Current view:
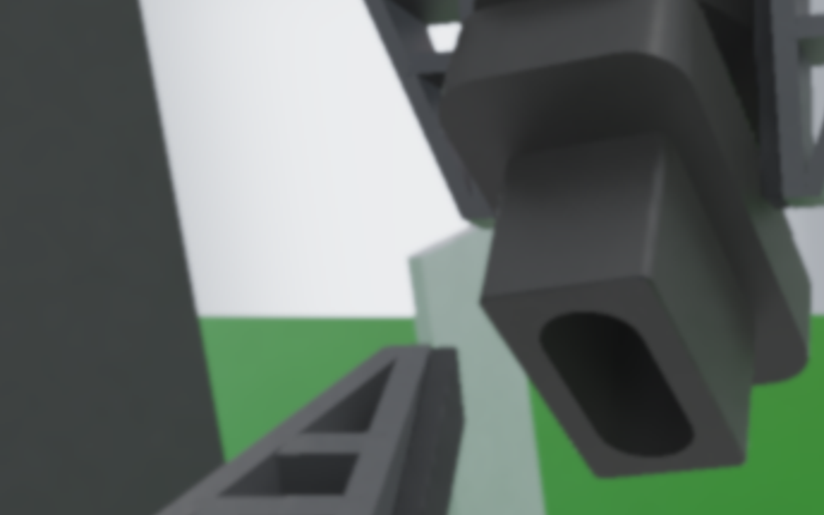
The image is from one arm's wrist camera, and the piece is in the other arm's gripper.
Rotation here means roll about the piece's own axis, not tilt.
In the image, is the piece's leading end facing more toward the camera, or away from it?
toward

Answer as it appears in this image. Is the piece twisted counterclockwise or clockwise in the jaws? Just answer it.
counterclockwise

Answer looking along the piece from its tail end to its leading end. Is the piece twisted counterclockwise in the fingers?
no

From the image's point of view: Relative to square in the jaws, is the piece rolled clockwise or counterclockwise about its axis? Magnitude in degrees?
counterclockwise, 7°
